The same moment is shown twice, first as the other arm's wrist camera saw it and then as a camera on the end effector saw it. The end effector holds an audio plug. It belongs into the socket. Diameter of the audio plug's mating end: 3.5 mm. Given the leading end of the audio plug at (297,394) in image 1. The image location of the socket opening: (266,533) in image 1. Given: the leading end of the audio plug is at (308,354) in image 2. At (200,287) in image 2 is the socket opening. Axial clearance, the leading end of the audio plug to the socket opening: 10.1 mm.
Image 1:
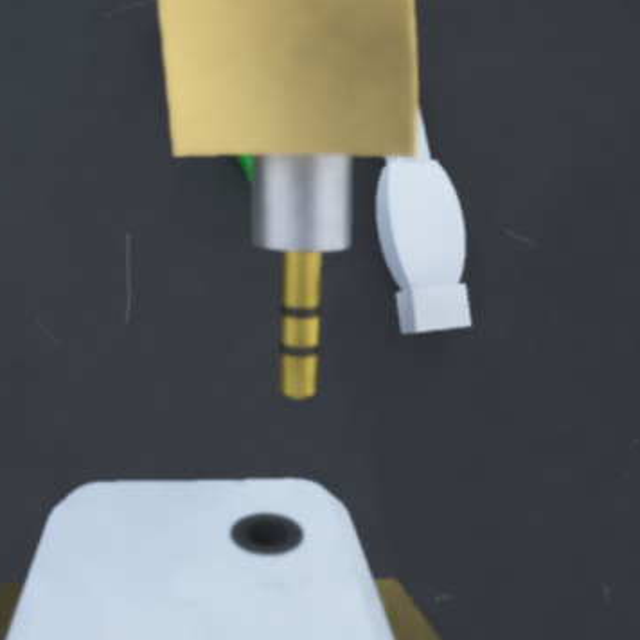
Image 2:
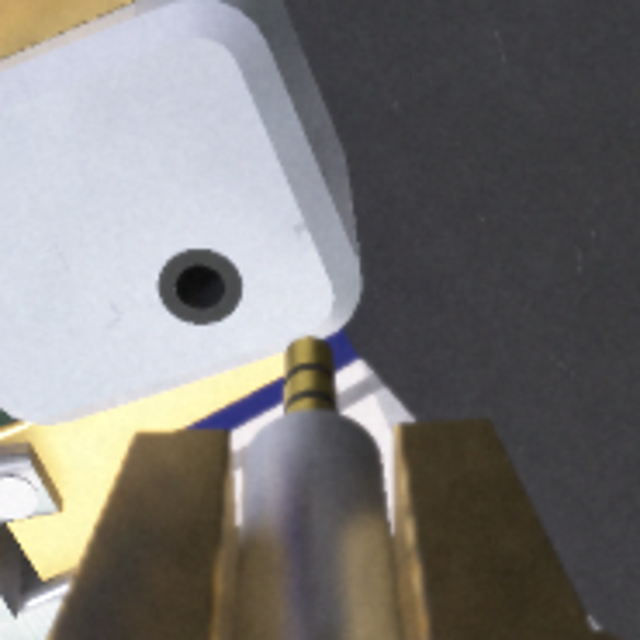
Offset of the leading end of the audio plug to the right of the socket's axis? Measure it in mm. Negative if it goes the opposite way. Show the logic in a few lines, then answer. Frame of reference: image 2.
Tip at (308,354), socket at (200,287)
Gap along the axis ≈ 10.1 mm
Pushed straight in, it lands at (306,290)
Its miss has a component of 106.6 px right
Scale that way ≈ 12.92 px/mm
Offset = 106.6 / 12.92 = 8.3 mm
Answer: 8.3
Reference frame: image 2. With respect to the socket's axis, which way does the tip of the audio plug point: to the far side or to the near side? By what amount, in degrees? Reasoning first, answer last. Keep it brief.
If it were straight, the audio plug would be seen about 30° from end-on
It's seen about 30° from end-on
Its tail end leans 30 - 30 = 0°
Answer: 0°
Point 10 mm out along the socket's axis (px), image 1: (271,432)
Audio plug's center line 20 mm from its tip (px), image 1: (301,173)
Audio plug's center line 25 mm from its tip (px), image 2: (316,584)
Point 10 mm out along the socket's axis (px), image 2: (191,350)
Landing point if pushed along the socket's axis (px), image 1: (291,488)
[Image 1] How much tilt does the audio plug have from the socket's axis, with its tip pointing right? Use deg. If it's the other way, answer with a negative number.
0
